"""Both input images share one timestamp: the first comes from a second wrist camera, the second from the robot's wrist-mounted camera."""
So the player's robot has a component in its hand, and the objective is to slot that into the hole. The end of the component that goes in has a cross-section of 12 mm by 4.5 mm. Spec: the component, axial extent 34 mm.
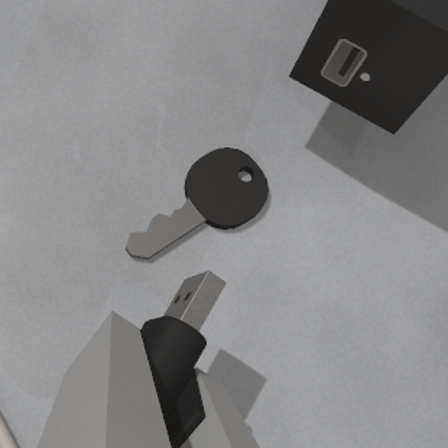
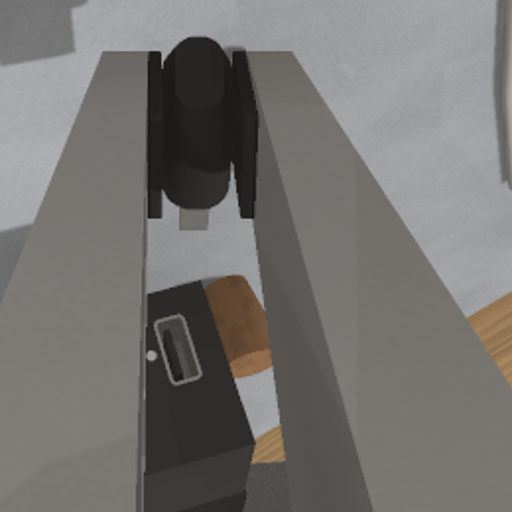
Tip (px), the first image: (205, 280)
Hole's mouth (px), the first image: (343, 63)
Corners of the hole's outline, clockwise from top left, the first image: (342, 40), (365, 52), (343, 85), (322, 74)
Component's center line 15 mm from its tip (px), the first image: (168, 343)
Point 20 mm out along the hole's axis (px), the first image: (300, 138)
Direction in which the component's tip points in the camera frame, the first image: [0.50, -0.84, 0.21]
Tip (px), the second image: (192, 197)
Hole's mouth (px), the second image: (177, 349)
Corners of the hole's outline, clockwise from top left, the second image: (156, 323), (180, 316), (199, 375), (174, 382)
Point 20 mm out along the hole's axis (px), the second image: (179, 307)
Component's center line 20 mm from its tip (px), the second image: (196, 128)
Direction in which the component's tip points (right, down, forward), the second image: [0.00, 0.61, 0.79]
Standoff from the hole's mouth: 56.1 mm
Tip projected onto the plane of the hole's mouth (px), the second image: (185, 335)
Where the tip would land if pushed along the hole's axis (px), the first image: (330, 64)
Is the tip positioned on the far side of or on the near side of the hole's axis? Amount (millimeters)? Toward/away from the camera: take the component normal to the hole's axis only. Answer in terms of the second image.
Far side, 2.9 mm
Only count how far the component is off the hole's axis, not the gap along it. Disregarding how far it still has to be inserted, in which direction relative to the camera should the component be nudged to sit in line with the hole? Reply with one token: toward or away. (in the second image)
toward
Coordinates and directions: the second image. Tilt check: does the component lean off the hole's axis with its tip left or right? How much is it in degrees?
0°
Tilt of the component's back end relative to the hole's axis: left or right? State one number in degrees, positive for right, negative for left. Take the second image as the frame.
0
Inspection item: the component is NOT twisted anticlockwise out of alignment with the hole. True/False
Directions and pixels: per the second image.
True
